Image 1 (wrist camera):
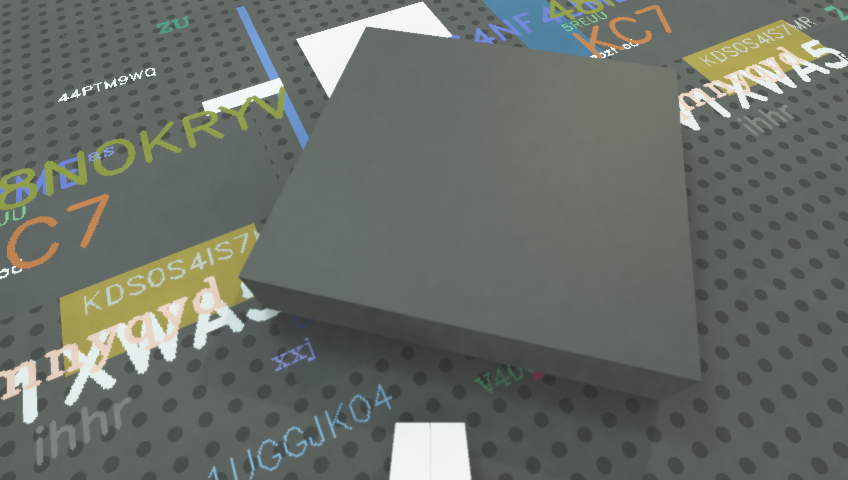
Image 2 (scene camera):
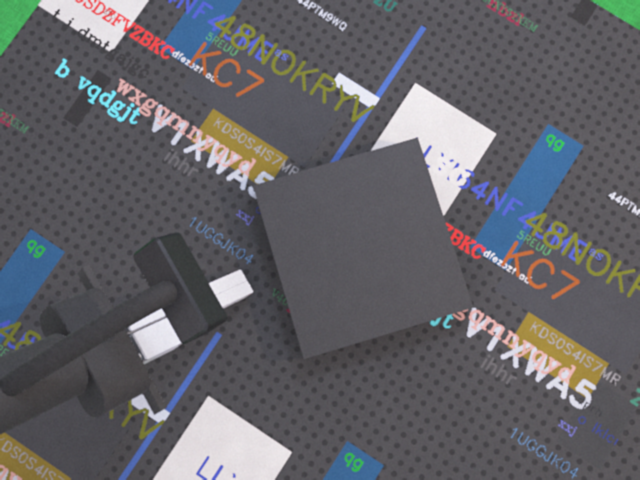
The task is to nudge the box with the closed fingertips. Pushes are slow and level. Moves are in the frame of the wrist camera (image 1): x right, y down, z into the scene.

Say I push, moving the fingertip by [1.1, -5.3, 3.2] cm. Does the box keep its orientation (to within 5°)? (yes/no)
yes

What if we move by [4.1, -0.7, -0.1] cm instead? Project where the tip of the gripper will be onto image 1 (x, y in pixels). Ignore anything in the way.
[564, 417]

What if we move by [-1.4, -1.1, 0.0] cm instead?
[385, 401]

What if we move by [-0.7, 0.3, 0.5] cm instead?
[407, 440]
